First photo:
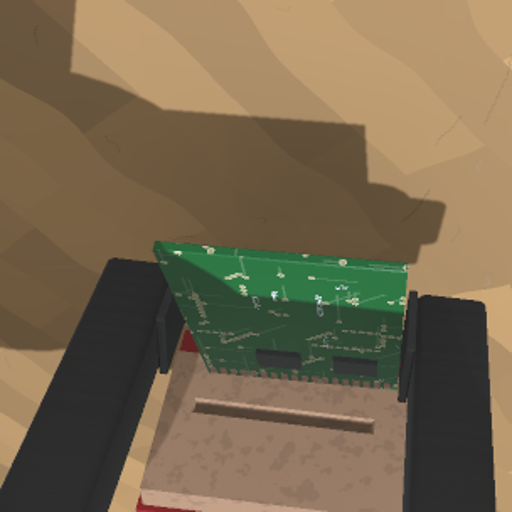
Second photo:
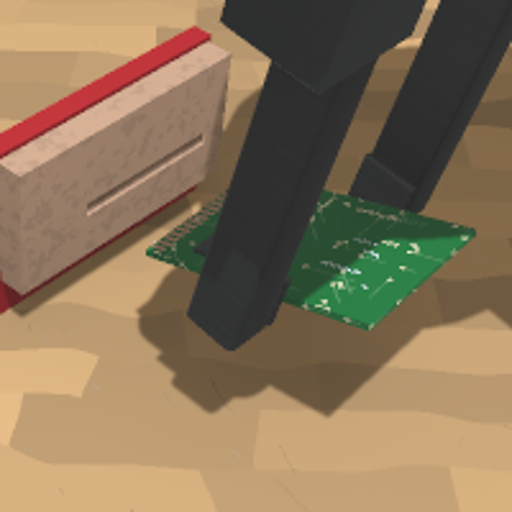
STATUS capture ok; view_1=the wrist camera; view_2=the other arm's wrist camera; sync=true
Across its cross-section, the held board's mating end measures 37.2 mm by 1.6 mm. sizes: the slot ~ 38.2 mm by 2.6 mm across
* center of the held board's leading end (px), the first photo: x=303, y=377
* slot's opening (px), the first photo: x=283, y=415
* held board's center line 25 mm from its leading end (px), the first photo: x=294, y=331
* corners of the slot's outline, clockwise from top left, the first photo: x=196, y=399, x=372, y=421, x=371, y=432, x=193, y=410
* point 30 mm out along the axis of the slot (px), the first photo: x=285, y=335
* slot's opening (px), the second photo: x=148, y=172
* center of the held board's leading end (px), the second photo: x=200, y=212
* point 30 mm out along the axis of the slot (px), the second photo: x=248, y=234
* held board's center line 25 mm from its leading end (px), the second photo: x=295, y=240
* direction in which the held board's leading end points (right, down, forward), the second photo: [-0.69, -0.31, 0.65]
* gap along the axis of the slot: 20 mm
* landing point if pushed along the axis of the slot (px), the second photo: x=136, y=172
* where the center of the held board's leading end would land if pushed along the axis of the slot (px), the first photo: x=300, y=427

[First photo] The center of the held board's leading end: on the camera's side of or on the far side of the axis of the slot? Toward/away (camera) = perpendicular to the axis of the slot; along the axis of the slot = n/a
camera's side

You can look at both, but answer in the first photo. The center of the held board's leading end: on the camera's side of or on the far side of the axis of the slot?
camera's side

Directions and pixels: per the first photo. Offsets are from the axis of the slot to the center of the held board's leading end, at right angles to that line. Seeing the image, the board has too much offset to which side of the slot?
The right

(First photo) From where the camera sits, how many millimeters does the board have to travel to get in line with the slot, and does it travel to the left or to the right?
4 mm, to the left

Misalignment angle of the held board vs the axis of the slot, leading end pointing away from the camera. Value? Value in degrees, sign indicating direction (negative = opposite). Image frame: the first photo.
14

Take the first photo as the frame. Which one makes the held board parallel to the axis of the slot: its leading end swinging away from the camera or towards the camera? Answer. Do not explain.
towards

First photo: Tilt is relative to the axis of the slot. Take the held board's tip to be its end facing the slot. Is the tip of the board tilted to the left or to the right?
The tip is tilted to the right.

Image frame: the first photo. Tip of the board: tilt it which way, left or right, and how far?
5° to the left
